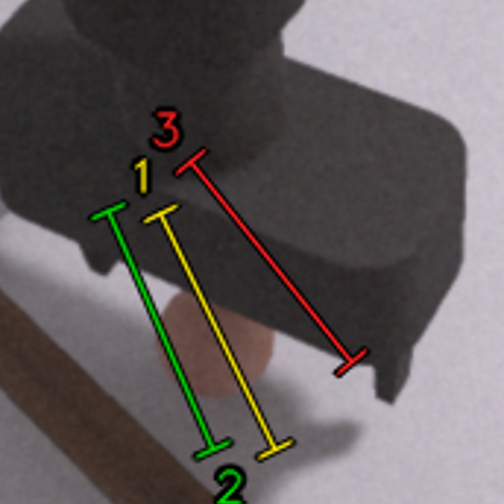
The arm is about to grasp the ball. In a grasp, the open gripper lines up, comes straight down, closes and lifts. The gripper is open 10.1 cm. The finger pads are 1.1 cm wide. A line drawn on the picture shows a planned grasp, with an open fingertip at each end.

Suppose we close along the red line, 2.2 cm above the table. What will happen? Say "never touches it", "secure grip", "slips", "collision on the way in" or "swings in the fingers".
never touches it
